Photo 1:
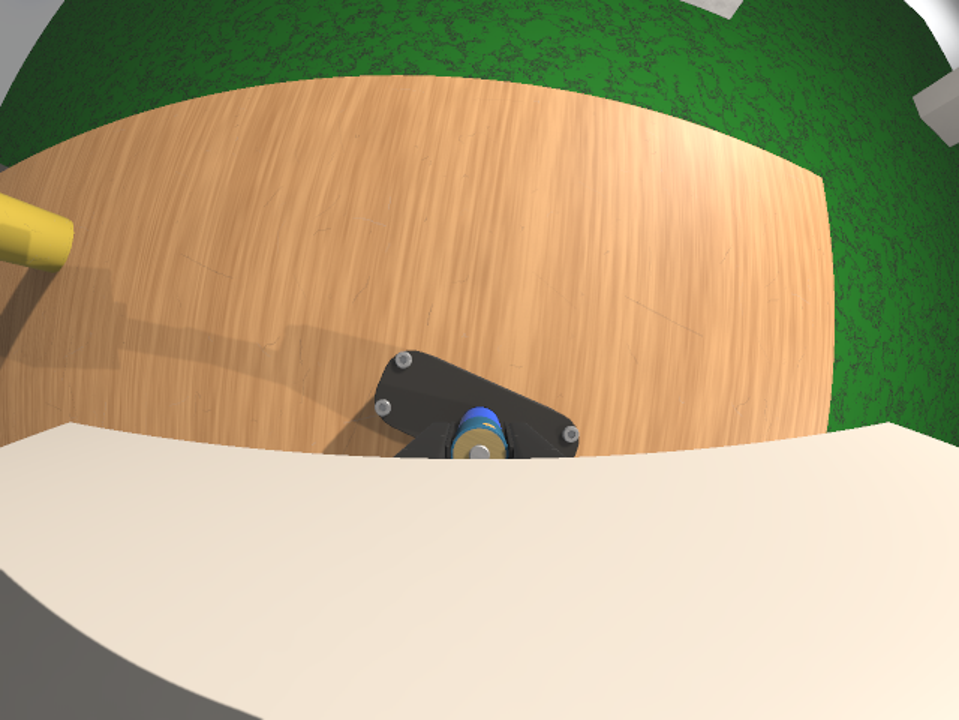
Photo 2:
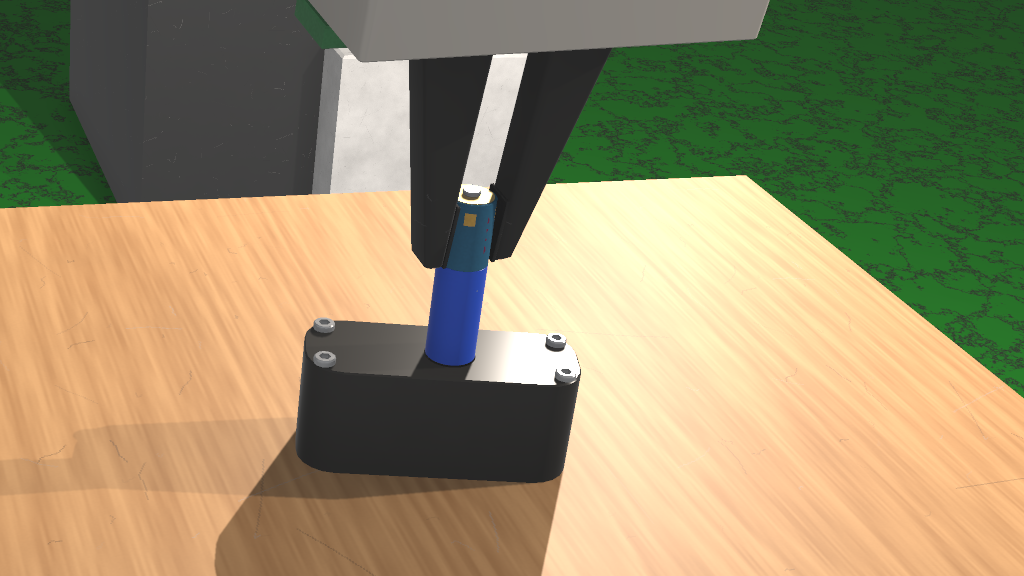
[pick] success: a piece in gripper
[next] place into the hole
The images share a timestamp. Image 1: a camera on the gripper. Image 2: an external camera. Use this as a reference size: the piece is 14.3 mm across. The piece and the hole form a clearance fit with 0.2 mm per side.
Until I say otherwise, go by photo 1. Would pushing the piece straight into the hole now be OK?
Yes. It's lined up and straight, so slide it straight in.

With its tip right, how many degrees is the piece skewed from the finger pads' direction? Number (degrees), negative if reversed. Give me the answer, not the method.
0
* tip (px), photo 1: [479, 426]
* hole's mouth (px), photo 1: [479, 426]
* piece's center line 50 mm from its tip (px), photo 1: [479, 454]
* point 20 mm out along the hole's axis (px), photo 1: [479, 434]
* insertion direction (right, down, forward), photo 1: [0.00, 0.03, 1.00]
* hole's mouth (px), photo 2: [449, 354]
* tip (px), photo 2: [449, 353]
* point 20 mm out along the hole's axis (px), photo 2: [458, 292]
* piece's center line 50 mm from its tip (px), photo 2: [471, 194]
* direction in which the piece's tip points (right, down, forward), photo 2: [-0.14, 0.88, 0.45]
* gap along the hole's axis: 0.2 mm
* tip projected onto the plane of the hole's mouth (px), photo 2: [449, 354]
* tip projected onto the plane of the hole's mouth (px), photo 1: [479, 426]

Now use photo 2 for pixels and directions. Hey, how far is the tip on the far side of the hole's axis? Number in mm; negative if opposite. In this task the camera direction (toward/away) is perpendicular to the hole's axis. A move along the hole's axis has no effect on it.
0.0
